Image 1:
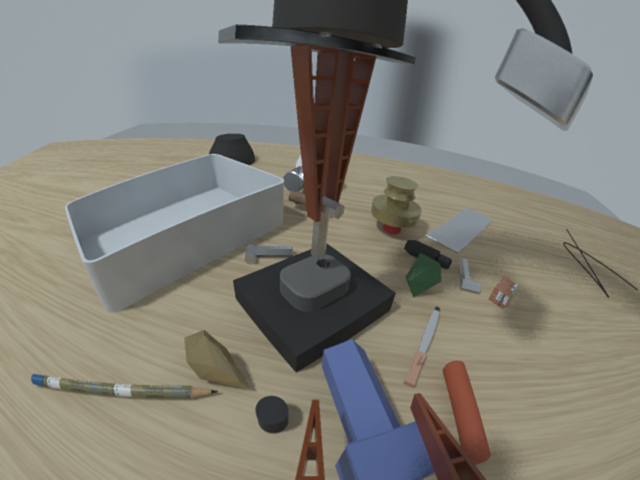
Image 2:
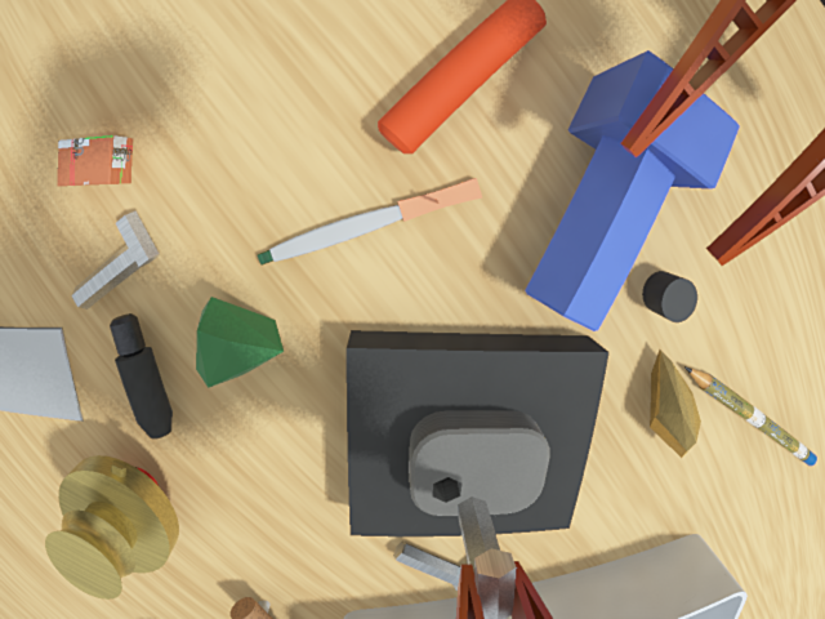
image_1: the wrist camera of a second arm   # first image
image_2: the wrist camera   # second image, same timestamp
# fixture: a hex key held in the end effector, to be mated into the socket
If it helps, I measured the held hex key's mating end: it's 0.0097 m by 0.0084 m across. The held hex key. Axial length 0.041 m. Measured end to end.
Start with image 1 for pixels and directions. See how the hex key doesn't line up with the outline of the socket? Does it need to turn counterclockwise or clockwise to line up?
clockwise
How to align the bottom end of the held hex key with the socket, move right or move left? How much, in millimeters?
3.9 mm right
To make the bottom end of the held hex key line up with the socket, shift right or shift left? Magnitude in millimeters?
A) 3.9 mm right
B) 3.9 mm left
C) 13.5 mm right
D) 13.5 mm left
A
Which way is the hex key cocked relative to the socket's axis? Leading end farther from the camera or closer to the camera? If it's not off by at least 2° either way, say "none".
none
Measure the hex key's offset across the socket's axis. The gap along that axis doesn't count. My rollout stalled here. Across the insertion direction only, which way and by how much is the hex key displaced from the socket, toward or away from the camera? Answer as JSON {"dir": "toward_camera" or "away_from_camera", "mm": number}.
{"dir": "toward_camera", "mm": 4.7}
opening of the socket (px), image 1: (323, 263)
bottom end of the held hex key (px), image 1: (318, 254)
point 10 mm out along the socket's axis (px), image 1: (324, 251)
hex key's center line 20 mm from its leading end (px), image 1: (320, 227)
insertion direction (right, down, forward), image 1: [-0.08, 0.83, 0.55]
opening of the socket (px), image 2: (447, 490)
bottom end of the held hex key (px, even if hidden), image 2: (471, 507)
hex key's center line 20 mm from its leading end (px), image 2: (483, 553)
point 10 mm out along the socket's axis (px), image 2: (450, 509)
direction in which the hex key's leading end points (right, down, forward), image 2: [-0.05, -0.25, 0.97]
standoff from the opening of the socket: 10.3 mm
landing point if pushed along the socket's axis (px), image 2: (466, 487)
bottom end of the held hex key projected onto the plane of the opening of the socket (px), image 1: (316, 267)
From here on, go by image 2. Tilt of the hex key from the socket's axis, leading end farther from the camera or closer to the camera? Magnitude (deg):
0°
